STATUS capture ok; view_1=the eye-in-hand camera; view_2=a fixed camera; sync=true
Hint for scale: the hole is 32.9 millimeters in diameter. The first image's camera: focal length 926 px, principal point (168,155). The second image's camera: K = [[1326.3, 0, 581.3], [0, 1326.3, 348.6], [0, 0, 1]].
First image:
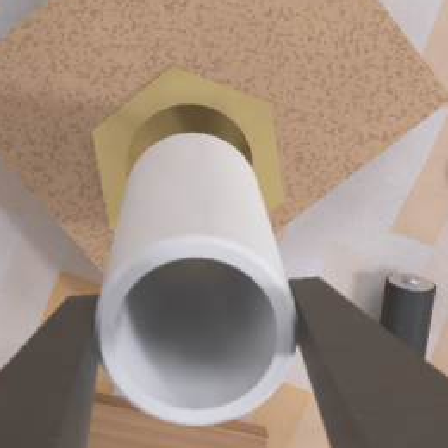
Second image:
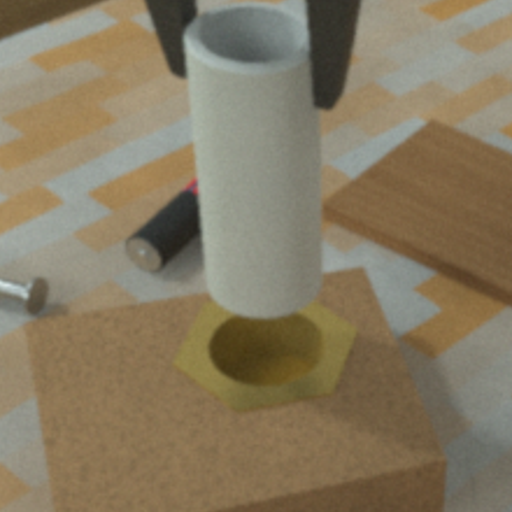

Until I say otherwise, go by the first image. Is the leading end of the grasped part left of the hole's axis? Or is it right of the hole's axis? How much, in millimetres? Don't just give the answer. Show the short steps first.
Leading end at (192,198), hole at (188,166)
Gap along the axis ≈ 24.1 mm
Pushed straight in, it lands at (189,171)
Its miss has a component of 0.5 px right
Scale that way ≈ 3.87 px/mm
Offset = 0.5 / 3.87 = 0.1 mm
Final answer: 0.1 mm right
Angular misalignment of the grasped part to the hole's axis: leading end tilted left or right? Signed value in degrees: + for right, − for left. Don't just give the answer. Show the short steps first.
Leading end at (192,198)
50 mm back along its center line: (194,271)
If it were straight, that would be at (200,275)
The difference has a component of 5.8 px left
At about 5.53 px/mm, that's 5.8 / 5.53 = 1.0 mm
Its rear end leans asin(1.0 / 50) = 1° that way, so its leading end points right
Final answer: 1
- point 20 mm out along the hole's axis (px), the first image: (191,187)
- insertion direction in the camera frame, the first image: [0.00, -0.24, 0.97]
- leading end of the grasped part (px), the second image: (265,279)
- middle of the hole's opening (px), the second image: (267,345)
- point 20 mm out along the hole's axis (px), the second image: (263,293)
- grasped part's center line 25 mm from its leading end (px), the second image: (261,209)
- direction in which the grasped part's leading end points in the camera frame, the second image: [-0.13, 0.71, 0.69]
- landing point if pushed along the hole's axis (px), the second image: (269,342)
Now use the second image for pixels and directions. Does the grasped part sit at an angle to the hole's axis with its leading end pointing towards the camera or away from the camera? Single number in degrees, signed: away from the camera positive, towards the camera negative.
1
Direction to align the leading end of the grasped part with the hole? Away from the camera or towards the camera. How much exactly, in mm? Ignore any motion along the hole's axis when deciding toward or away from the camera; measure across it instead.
1.3 mm towards
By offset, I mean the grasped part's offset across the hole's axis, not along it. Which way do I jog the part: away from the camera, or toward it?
toward
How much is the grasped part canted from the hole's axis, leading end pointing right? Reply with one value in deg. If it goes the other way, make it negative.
-1
